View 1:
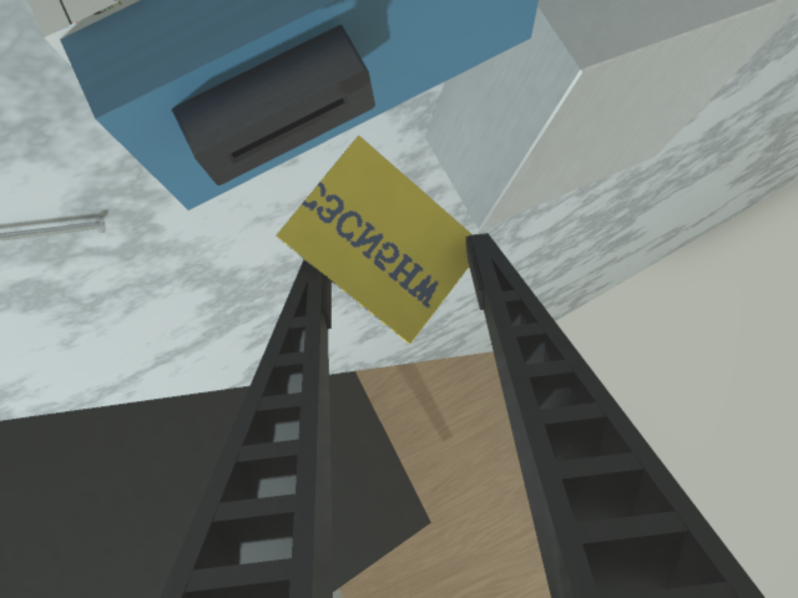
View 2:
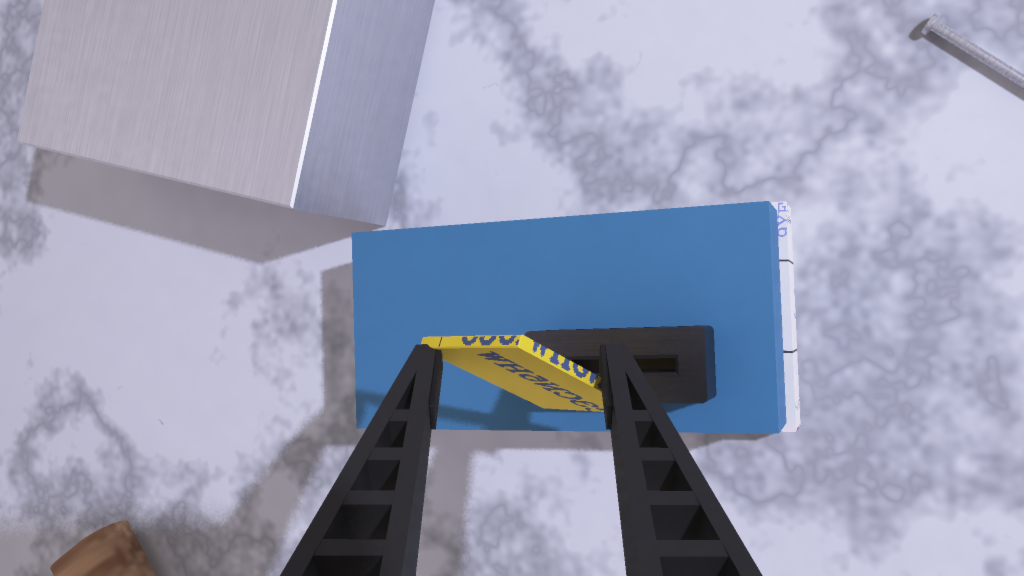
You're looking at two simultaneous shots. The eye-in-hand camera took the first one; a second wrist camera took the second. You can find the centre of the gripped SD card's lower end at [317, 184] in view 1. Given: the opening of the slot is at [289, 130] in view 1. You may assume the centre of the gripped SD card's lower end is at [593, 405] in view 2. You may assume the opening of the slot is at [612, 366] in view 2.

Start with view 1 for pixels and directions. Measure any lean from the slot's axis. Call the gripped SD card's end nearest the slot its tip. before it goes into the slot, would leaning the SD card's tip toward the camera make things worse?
yes
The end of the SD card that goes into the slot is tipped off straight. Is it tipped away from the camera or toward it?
toward
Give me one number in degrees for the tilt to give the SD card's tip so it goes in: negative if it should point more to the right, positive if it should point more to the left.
-23°
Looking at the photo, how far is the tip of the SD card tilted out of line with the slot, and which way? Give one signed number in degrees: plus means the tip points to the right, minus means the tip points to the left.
-23°
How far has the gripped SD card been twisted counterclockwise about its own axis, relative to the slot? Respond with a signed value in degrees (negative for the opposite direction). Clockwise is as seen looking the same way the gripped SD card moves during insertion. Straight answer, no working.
-5
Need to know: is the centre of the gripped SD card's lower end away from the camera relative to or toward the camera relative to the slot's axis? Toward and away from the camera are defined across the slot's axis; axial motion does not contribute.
toward
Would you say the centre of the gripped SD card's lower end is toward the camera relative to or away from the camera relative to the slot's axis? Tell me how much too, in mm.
6 mm toward
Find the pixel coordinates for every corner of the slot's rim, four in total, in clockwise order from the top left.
[231, 155], [344, 98], [346, 105], [235, 161]
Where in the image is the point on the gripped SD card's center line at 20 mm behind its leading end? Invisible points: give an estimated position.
[399, 254]
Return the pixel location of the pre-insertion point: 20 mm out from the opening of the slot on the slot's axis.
[334, 214]
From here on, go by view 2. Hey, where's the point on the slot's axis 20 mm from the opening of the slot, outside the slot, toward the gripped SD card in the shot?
[583, 372]
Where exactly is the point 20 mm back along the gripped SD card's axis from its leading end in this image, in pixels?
[518, 367]
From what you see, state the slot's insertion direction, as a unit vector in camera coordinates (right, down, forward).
[0.36, 0.03, 0.93]
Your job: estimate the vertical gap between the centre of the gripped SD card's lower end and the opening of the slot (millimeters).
16
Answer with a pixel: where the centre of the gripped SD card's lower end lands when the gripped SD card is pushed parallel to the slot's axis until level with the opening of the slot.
[615, 398]
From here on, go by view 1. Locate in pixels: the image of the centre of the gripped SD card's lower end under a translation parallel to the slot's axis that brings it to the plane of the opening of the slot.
[280, 115]
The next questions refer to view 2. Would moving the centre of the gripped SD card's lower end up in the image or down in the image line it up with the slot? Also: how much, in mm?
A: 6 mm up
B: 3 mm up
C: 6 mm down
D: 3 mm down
A
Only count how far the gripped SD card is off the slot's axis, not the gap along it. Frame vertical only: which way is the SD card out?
Toward the bottom
